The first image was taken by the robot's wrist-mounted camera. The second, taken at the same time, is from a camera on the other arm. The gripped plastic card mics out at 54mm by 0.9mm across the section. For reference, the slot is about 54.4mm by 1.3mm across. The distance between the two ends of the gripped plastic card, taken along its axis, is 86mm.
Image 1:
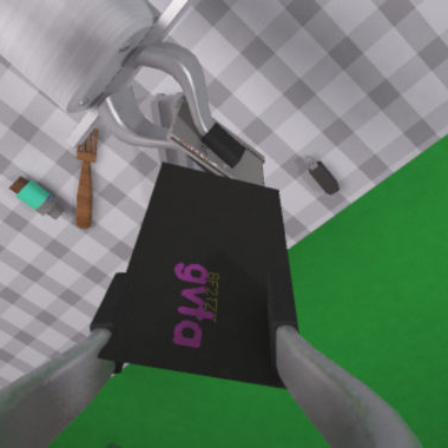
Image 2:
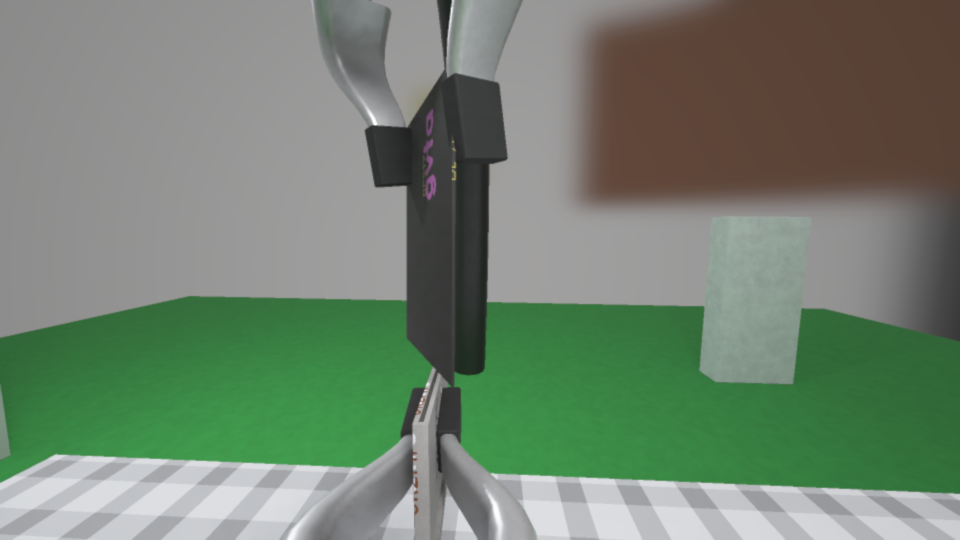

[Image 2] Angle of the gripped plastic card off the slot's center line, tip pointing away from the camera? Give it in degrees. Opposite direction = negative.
-1
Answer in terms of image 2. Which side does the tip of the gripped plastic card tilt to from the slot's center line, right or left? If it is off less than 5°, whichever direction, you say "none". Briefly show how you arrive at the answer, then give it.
Tip at (425, 357)
50 mm back along its center line: (425, 209)
If it were straight, that would be at (422, 209)
The difference has a component of 2.7 px right
At about 3.04 px/mm, that's 2.7 / 3.04 = 0.9 mm
Its back end leans asin(0.9 / 50) = 1° that way, so its tip points left
Answer: none
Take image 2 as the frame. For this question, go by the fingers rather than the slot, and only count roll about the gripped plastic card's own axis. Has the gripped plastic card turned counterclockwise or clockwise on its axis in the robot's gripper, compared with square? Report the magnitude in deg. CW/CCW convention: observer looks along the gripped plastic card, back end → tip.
18° clockwise
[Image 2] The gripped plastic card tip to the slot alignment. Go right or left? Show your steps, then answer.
Tip at (425, 357), slot at (434, 379)
Gap along the axis ≈ 7.7 mm
Pushed straight in, it lands at (425, 379)
Its miss has a component of 8.4 px left
Scale that way ≈ 2.99 px/mm
Offset = 8.4 / 2.99 = 2.8 mm
Answer: right
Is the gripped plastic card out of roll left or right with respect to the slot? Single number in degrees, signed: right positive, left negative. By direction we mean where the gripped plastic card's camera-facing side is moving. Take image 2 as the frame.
24
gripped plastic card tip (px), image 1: (221, 176)
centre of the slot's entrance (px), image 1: (218, 170)
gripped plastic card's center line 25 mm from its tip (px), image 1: (218, 213)
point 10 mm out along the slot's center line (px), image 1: (217, 183)
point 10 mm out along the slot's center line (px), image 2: (433, 350)
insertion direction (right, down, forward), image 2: [0.01, 1.00, 0.04]
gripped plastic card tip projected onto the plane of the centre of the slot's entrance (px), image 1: (222, 167)
